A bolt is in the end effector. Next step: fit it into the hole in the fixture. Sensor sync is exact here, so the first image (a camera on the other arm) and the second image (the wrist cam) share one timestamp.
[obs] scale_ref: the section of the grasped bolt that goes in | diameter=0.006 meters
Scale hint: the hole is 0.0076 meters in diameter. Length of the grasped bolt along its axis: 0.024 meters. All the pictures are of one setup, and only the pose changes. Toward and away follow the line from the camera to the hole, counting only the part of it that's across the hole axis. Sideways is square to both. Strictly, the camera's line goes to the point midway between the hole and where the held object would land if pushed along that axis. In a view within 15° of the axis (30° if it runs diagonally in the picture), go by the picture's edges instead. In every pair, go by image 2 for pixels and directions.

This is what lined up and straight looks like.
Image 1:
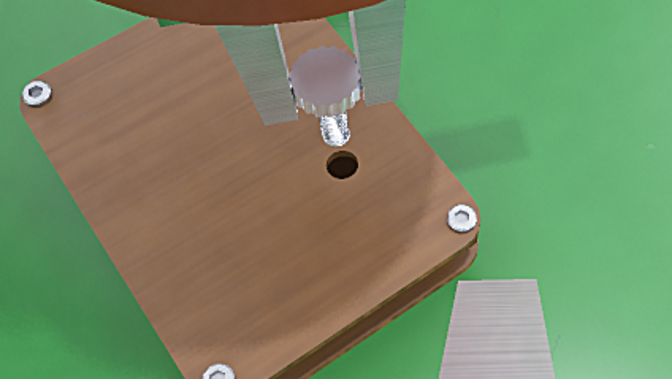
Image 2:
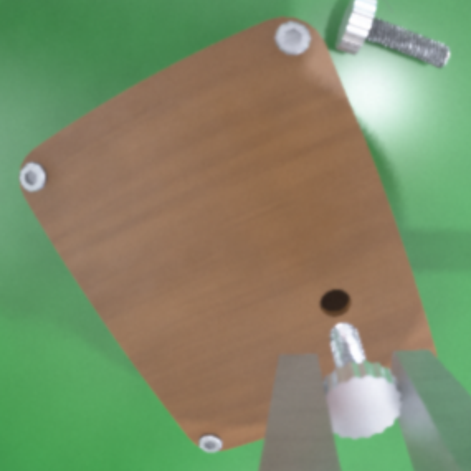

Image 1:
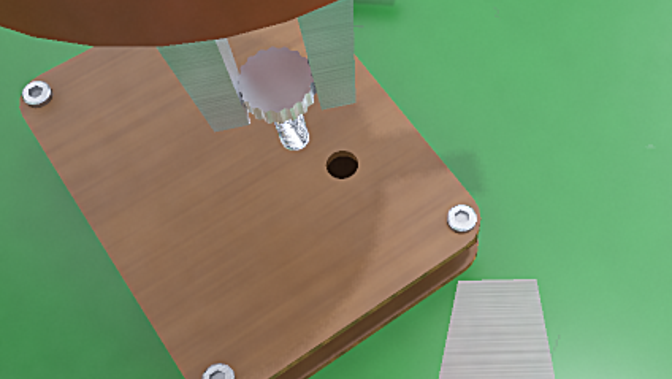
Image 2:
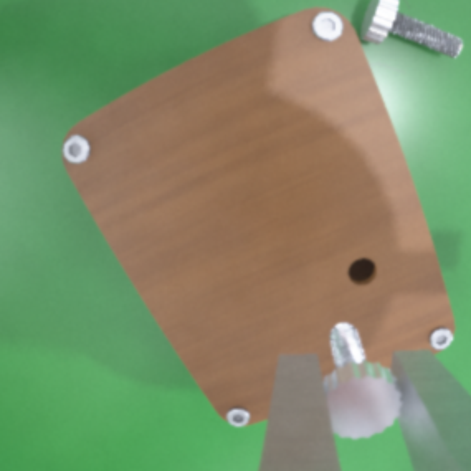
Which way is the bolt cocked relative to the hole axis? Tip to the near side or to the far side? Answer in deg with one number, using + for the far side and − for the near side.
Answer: -1

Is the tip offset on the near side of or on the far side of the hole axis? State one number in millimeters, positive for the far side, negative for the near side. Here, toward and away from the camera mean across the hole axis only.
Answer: 0.6
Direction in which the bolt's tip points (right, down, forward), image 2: [-0.01, -0.49, 0.87]
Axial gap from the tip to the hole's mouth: 22.9 mm

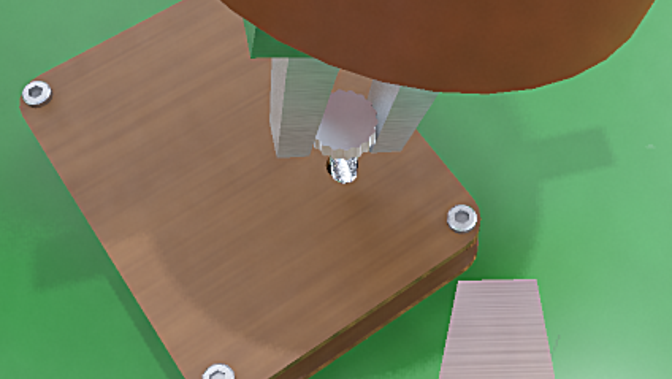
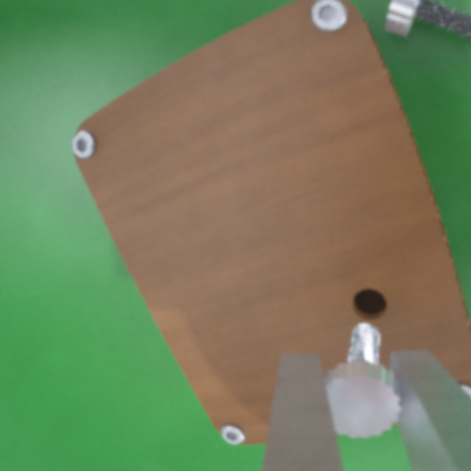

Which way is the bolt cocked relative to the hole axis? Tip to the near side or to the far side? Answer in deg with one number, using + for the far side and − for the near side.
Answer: -1

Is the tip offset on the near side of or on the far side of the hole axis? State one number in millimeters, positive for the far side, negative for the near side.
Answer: 4.7
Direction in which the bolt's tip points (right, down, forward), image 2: [0.20, -0.48, 0.85]
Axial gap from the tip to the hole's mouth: 5.0 mm

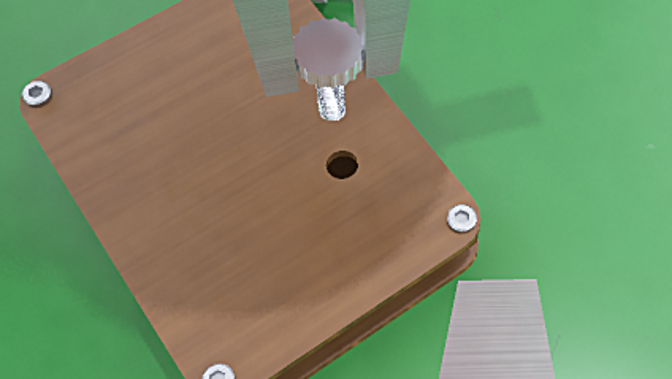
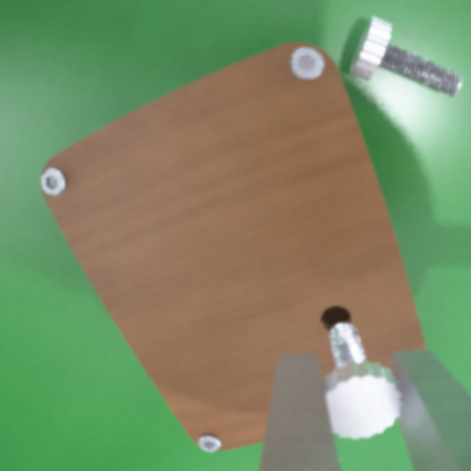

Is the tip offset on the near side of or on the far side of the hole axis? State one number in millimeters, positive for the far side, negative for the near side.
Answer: -5.3
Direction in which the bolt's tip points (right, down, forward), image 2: [-0.01, -0.49, 0.87]
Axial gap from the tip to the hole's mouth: 15.5 mm

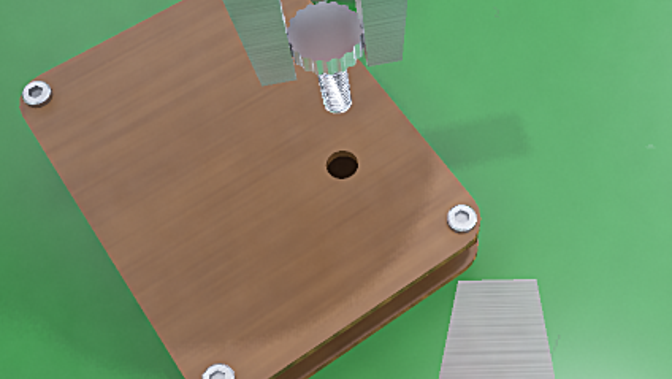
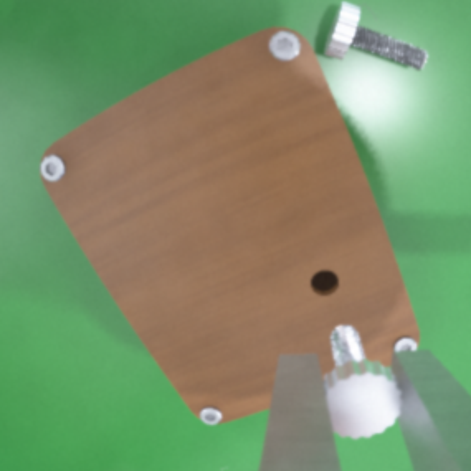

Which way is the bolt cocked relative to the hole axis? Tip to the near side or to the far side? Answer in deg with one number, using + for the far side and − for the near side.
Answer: 2
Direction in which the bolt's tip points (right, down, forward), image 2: [0.00, -0.46, 0.89]
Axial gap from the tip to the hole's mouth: 26.3 mm
